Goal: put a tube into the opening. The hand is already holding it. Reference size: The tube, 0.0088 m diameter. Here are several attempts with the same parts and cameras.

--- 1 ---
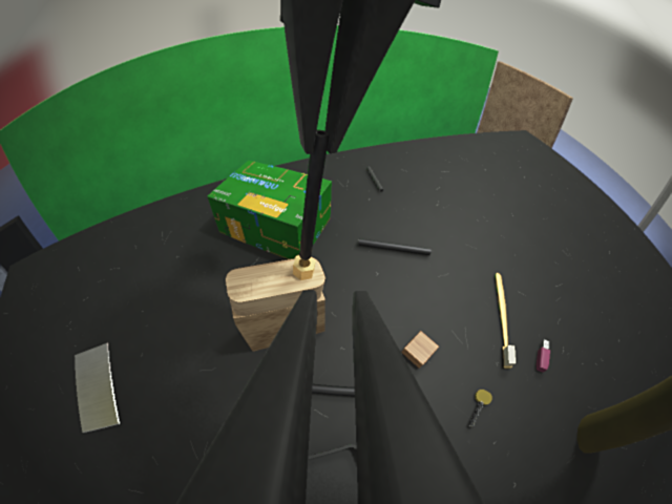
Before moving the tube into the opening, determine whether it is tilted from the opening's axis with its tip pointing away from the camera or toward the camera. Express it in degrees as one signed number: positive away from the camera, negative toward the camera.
0.0
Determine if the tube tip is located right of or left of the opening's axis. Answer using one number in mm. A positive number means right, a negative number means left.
0.0
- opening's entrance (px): (304, 262)
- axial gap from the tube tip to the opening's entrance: 8.4 mm

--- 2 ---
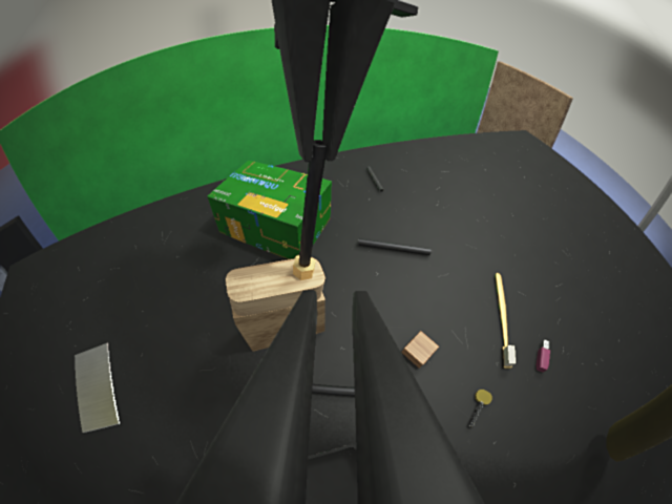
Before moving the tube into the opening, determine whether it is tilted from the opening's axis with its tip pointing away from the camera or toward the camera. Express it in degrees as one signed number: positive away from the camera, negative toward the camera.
0.0
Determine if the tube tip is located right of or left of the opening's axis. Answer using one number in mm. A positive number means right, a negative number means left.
0.0
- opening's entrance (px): (304, 262)
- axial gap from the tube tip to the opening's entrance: 2.6 mm

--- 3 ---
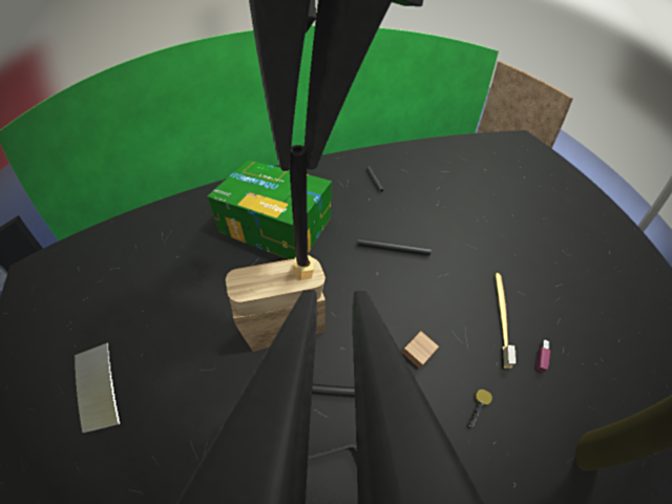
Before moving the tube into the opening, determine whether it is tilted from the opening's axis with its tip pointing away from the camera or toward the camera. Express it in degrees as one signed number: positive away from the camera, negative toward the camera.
6.6
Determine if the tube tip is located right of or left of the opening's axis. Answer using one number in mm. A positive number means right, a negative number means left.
-1.6
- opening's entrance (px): (304, 262)
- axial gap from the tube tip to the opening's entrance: 5.6 mm

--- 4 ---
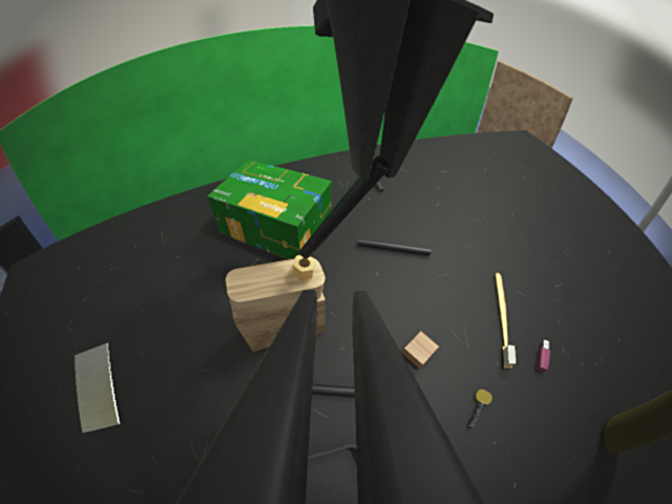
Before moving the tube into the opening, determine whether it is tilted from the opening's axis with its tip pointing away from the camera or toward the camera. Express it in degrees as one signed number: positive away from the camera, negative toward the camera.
10.3
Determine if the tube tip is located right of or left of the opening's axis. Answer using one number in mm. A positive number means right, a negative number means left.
-0.3
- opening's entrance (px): (304, 262)
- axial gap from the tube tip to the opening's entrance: 12.7 mm

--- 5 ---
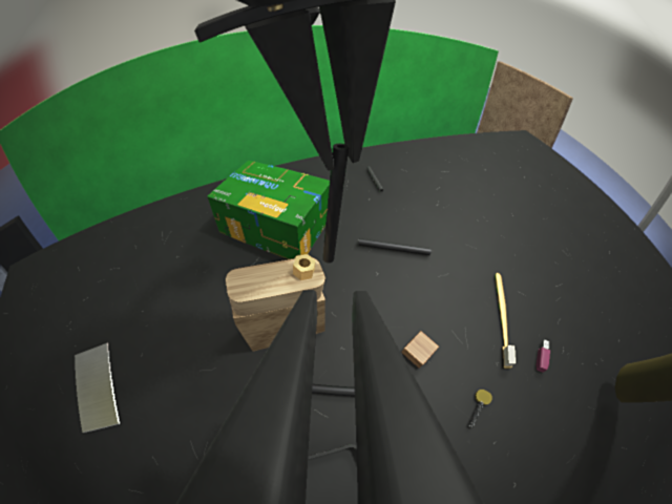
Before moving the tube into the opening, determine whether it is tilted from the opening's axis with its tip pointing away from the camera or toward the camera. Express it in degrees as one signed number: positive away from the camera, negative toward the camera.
1.5
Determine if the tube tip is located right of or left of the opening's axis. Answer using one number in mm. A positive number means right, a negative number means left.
17.4
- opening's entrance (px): (304, 262)
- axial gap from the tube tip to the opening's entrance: 0.5 mm
